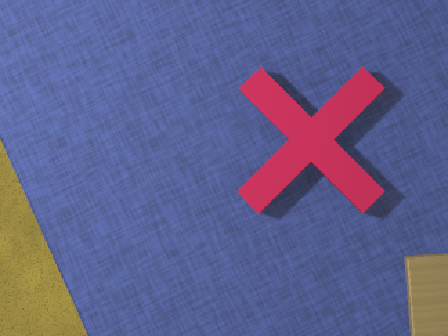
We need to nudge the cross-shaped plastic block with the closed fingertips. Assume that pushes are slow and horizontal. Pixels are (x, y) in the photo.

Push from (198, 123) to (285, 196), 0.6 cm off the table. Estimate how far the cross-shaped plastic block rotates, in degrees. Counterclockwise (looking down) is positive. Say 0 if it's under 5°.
29
